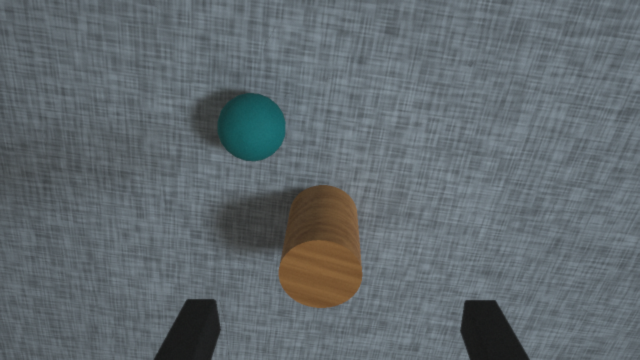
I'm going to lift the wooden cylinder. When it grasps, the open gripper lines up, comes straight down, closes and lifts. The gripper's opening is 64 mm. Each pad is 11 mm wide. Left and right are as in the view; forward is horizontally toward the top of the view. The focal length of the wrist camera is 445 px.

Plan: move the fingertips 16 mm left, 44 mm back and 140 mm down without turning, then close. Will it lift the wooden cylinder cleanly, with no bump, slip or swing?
No.
